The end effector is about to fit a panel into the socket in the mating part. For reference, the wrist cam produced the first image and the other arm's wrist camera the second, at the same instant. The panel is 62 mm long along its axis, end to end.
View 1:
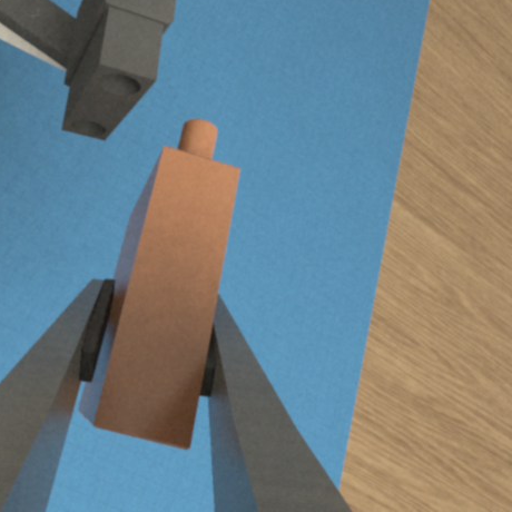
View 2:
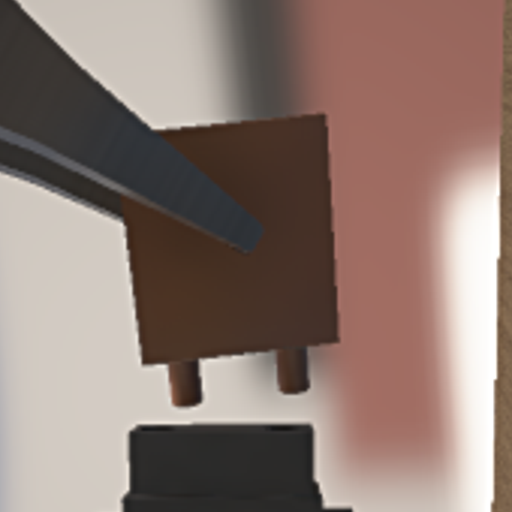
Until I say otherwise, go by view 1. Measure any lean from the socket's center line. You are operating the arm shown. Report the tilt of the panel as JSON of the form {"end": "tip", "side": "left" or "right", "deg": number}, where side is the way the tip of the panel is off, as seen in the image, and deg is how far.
{"end": "tip", "side": "right", "deg": 7}
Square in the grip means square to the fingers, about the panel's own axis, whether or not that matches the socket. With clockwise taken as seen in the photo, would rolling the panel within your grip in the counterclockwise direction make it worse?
No
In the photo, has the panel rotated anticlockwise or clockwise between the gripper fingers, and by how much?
It has rotated 9° clockwise between the fingers.
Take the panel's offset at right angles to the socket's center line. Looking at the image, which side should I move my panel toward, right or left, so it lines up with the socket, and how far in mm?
Left, 20.7 mm
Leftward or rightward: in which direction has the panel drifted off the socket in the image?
Rightward
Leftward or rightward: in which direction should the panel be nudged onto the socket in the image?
Leftward
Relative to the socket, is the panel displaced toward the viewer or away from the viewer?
Away from the viewer
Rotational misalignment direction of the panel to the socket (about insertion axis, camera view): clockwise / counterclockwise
counterclockwise
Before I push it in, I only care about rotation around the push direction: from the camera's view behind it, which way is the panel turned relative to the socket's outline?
Counterclockwise
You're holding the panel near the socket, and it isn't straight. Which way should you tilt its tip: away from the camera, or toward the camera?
toward
